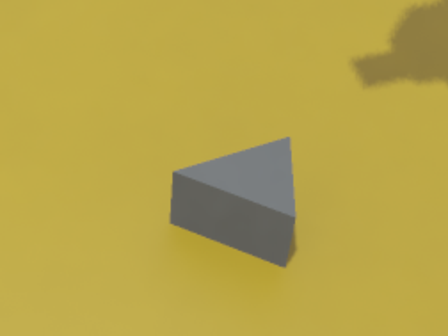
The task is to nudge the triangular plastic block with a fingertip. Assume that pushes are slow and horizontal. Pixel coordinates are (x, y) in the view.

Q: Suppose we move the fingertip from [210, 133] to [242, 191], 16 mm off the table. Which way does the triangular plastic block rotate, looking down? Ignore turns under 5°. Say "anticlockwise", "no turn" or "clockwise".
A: no turn

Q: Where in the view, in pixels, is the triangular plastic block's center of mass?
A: [248, 201]
